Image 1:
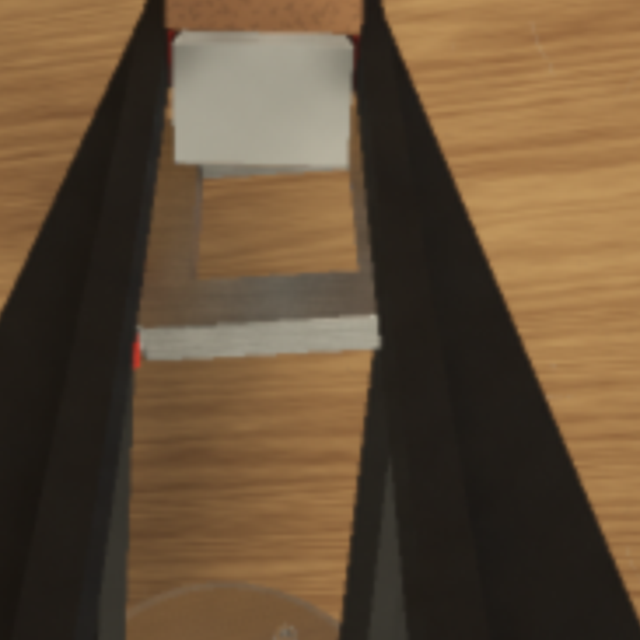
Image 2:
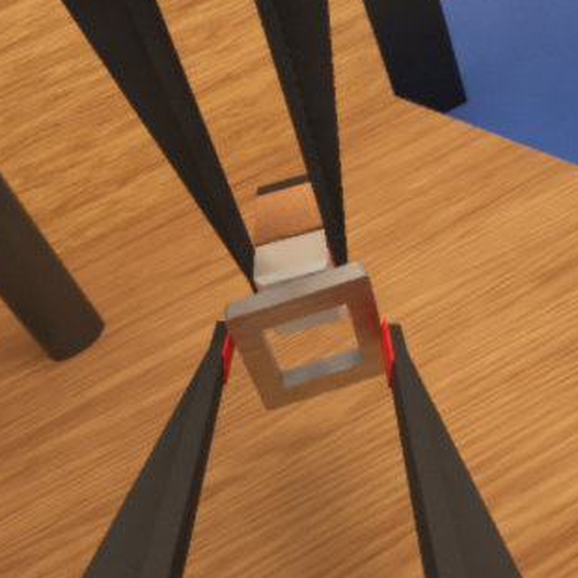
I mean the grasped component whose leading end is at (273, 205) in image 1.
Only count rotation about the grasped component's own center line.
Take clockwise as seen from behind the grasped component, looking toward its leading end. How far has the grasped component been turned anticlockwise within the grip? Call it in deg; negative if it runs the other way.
15.1
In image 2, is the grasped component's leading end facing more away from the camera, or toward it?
away
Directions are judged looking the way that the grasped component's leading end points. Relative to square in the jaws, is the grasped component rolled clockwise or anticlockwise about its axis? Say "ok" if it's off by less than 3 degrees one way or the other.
anticlockwise
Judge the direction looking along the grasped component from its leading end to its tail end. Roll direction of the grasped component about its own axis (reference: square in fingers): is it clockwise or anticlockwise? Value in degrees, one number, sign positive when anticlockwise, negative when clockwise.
-15.1
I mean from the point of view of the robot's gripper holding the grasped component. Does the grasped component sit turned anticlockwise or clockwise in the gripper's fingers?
anticlockwise
